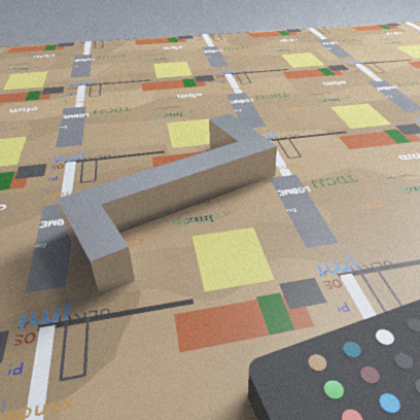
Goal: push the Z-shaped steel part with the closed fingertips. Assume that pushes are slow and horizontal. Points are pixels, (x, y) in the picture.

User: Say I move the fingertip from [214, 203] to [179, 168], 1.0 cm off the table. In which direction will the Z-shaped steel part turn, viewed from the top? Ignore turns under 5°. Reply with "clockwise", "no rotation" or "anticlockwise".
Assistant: anticlockwise
